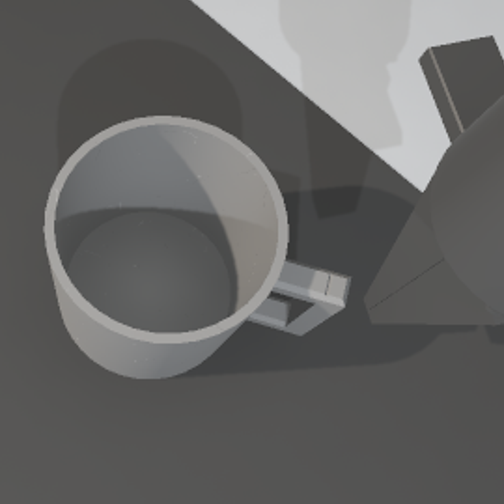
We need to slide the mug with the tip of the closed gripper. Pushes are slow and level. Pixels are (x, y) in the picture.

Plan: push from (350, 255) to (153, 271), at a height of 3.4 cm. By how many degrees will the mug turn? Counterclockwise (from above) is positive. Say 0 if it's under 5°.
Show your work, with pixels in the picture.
In the picture, it goes mostly left.
The center of mass is at (166, 272).
The push's line passes through the center of mass.
Pushing left, through the center of mass, slides it with almost no turn.
Answer: 0
